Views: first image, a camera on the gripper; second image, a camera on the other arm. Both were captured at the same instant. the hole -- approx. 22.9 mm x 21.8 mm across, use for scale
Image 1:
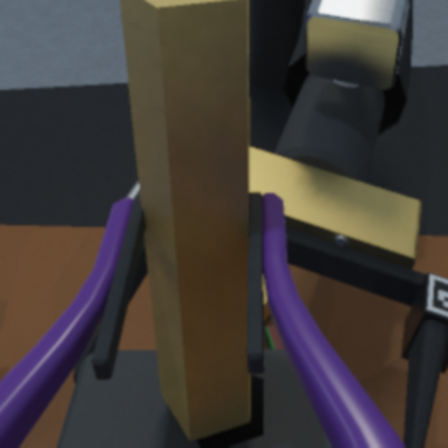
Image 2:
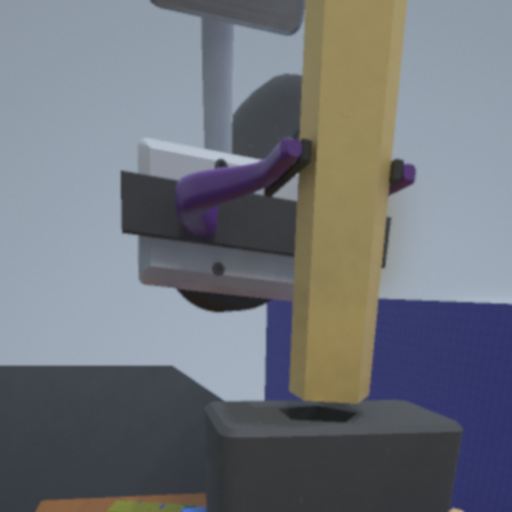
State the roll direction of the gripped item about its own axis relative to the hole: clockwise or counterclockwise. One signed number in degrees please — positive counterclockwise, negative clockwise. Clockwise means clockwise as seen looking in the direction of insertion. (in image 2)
0
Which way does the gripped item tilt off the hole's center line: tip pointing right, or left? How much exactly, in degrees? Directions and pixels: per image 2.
0°
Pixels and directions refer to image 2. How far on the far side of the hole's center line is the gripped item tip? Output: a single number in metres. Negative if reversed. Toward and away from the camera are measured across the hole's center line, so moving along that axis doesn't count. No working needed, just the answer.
0.0012
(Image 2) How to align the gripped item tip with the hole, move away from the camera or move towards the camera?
Towards
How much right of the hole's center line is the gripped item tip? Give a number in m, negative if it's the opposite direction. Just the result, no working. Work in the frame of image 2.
0.0029
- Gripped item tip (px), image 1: [210, 392]
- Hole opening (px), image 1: [223, 405]
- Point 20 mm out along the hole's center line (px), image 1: [221, 349]
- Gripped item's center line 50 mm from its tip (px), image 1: [202, 232]
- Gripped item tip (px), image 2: [329, 395]
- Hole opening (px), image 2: [317, 413]
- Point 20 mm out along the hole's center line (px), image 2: [322, 338]
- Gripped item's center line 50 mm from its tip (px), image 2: [344, 187]
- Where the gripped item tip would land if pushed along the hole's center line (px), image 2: [328, 413]
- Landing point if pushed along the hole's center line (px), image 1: [211, 406]
